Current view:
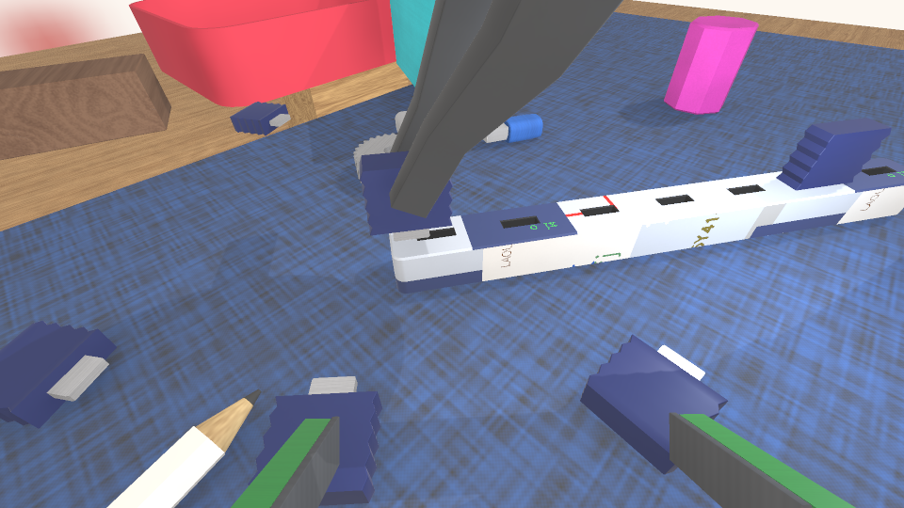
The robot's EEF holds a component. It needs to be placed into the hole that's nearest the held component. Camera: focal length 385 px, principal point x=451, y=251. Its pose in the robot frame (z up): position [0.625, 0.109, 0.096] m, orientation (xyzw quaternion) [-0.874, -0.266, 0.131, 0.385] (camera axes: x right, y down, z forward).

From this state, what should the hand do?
Shift the component 0.008 m to the right and 0.004 m further from the camera. Then push it straight in.

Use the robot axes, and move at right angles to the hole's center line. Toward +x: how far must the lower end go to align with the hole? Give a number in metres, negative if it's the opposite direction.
0.004

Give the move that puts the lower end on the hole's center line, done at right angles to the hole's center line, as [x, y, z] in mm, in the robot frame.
[3.6, 8.0, 0.0]

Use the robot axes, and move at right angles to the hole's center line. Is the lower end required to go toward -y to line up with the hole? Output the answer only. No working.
No

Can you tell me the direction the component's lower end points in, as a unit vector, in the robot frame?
[-0.04, 0.00, -1.00]
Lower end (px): x=411, y=236
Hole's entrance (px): x=435, y=233
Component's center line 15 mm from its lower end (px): x=408, y=197
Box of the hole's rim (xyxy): [416, 228, 455, 240]
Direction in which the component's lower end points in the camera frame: [-0.01, 0.73, 0.69]
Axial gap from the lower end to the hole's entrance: 0.003 m
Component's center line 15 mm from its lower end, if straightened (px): x=406, y=197
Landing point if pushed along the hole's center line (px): x=412, y=243
